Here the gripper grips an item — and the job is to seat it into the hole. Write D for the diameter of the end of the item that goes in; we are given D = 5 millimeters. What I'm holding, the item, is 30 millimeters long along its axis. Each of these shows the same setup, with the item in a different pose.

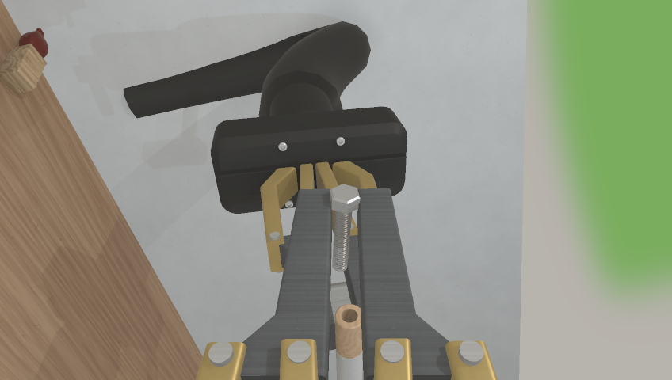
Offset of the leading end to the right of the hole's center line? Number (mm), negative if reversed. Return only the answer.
-3.1

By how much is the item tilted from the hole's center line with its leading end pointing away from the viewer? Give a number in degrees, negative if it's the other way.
-1
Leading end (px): [339, 266]
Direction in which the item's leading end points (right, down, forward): [-0.05, 0.78, 0.62]

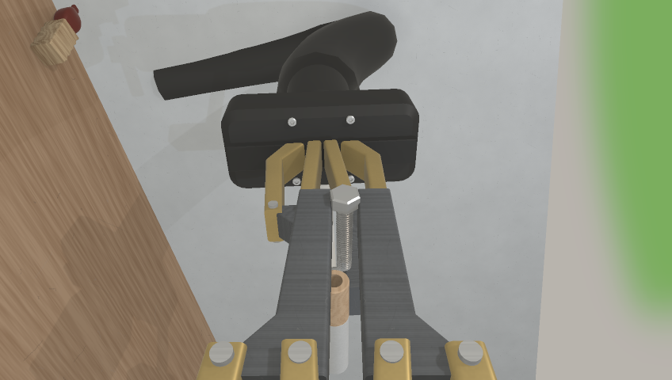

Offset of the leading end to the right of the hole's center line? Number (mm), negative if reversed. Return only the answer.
3.2

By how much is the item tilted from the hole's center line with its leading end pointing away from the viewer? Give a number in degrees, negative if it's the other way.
0
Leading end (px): [343, 265]
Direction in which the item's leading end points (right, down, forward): [-0.01, 0.77, 0.63]
